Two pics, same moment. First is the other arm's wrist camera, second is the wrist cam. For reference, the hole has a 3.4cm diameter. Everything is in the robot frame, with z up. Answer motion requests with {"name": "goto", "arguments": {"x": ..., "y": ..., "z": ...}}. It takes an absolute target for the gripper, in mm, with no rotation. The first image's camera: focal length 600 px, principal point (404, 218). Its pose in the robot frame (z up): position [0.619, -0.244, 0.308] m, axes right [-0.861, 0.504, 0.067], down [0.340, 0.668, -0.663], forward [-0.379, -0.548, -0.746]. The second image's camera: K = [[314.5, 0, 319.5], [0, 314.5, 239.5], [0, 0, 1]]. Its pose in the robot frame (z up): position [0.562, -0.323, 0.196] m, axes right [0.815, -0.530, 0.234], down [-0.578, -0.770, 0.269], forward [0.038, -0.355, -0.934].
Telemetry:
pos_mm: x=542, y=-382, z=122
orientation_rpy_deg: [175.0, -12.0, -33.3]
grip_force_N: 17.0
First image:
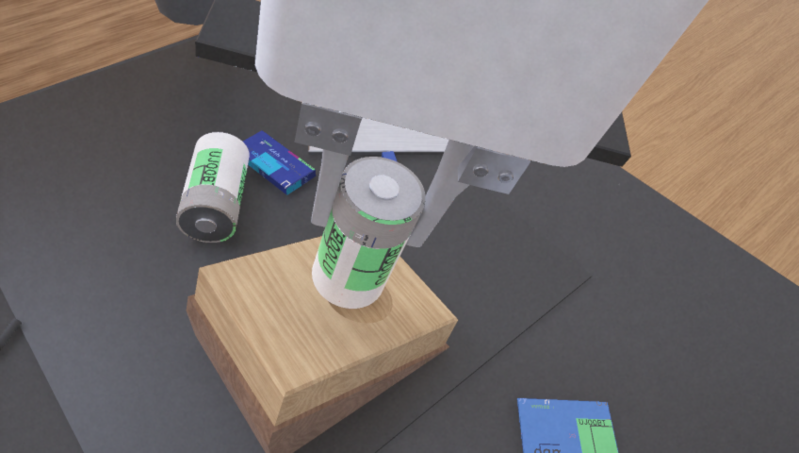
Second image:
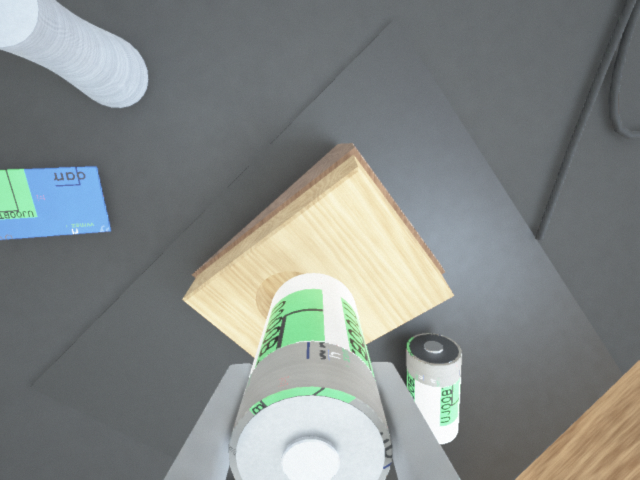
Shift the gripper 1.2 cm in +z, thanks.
{"name": "goto", "arguments": {"x": 542, "y": -382, "z": 134}}

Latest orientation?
[175.0, -12.0, -33.3]
